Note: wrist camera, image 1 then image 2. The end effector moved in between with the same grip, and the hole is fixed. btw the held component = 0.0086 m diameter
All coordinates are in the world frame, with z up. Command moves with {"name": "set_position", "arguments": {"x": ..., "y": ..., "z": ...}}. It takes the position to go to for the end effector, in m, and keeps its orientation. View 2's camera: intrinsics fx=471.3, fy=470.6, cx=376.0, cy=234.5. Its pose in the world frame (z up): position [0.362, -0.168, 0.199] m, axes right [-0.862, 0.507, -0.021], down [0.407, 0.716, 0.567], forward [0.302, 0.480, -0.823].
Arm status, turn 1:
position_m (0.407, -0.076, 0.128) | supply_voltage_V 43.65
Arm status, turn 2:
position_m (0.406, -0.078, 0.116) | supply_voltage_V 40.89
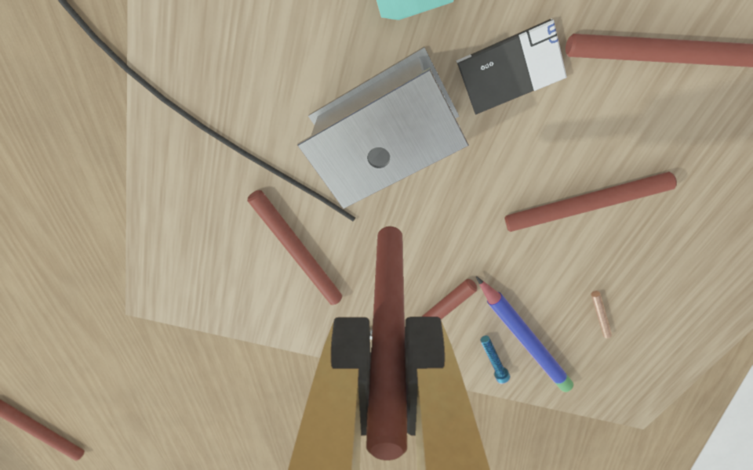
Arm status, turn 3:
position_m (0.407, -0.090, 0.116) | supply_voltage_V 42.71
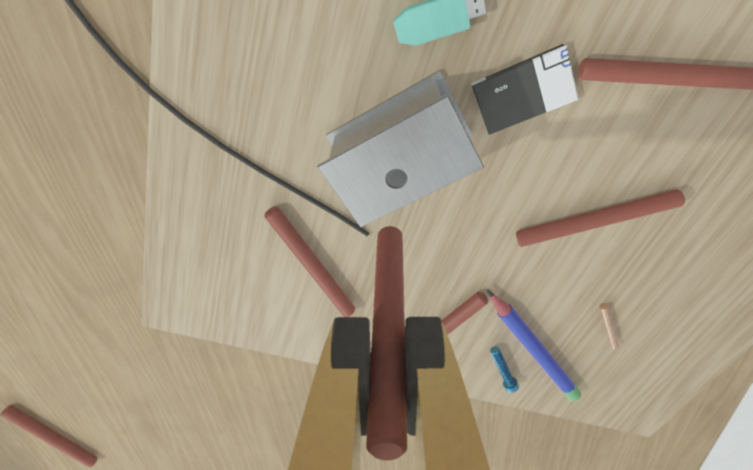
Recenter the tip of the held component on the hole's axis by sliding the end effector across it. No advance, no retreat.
{"name": "set_position", "arguments": {"x": 0.404, "y": -0.091, "z": 0.116}}

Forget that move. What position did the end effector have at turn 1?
(0.407, -0.076, 0.128)

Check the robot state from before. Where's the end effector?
(0.407, -0.090, 0.116)
